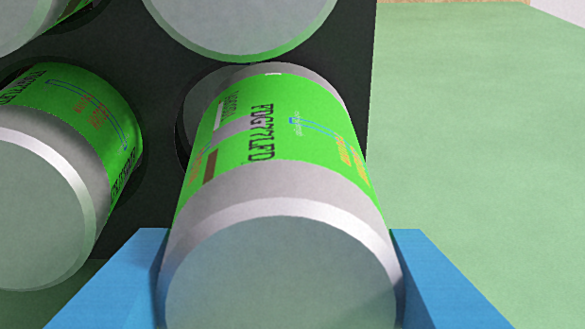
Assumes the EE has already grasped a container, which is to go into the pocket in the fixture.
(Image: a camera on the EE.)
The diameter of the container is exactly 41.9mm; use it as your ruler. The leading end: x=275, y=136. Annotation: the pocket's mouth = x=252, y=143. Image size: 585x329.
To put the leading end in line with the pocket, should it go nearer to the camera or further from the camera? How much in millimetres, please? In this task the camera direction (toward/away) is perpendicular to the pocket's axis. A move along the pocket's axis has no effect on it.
Further, 4.9 mm
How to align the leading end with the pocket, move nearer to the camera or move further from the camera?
Further
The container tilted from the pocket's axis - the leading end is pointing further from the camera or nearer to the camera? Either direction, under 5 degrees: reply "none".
none
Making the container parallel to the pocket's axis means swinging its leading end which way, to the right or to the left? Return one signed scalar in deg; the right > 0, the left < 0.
1
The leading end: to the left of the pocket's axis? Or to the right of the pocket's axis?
Right
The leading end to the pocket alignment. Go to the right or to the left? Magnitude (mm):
Left, 6.2 mm
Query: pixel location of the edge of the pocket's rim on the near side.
x=257, y=63
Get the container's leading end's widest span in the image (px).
136 px
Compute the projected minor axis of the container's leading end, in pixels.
130 px
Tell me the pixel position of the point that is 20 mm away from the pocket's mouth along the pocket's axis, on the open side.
x=249, y=169
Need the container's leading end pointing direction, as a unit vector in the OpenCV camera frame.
[-0.01, -0.50, 0.86]
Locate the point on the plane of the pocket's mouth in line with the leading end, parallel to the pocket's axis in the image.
x=275, y=128
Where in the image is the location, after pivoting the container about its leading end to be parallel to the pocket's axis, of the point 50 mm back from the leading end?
x=273, y=216
